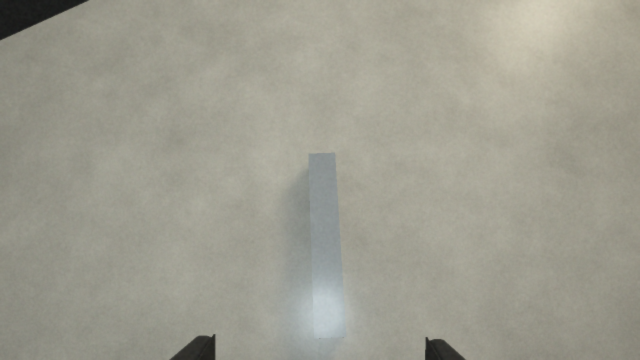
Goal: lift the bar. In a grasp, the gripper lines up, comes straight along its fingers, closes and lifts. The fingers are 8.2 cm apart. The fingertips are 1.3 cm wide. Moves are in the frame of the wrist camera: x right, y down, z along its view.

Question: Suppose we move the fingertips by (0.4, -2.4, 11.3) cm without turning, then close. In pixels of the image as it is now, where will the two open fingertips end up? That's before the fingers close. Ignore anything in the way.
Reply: (265, 241) and (385, 243)

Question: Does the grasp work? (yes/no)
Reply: no
